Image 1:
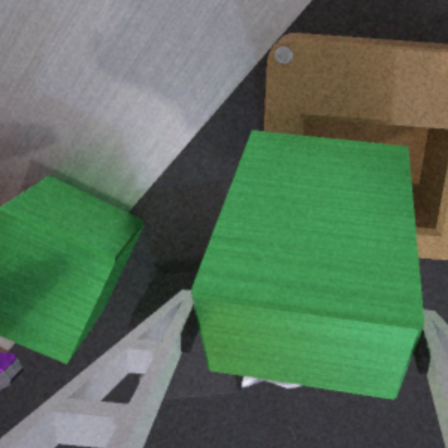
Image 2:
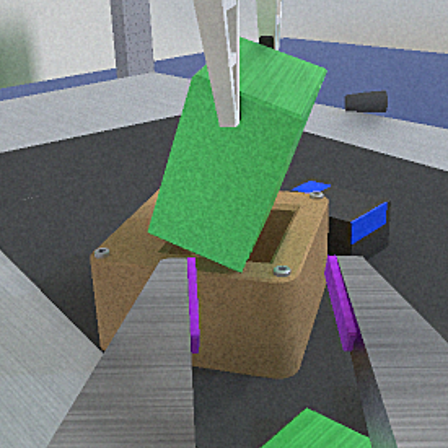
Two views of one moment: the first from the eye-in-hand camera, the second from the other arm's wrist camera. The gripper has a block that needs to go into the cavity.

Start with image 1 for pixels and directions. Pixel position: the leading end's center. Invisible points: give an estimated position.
(325, 177)

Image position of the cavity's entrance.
(373, 177)

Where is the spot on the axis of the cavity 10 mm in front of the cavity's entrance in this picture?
(377, 188)

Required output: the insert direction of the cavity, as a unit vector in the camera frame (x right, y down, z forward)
[0.02, -0.30, 0.95]

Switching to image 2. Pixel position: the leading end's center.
(213, 220)

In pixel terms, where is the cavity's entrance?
(234, 227)

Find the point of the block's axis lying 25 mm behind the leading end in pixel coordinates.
(233, 163)

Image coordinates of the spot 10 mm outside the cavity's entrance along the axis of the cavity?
(233, 203)

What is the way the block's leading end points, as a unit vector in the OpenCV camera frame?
[-0.25, 0.80, 0.54]

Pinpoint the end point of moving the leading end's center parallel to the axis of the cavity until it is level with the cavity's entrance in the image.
(214, 245)

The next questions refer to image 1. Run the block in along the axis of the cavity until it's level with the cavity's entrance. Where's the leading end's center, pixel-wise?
(324, 167)

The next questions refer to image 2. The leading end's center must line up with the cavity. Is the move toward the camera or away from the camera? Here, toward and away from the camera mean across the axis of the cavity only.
Away

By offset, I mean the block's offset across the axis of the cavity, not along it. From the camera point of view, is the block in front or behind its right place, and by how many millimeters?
In front, 16 mm

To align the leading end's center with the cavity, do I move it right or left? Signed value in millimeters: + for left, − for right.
-8

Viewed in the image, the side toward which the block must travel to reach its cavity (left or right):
Right

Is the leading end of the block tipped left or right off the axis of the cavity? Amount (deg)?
18 deg left

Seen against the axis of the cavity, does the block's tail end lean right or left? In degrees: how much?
18 deg right

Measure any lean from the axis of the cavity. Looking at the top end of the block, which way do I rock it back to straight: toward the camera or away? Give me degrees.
Away from the camera, 12°

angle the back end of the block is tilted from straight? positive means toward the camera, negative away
+12°

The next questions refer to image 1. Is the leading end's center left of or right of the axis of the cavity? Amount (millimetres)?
16 mm left

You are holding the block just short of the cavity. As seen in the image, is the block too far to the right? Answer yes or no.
No
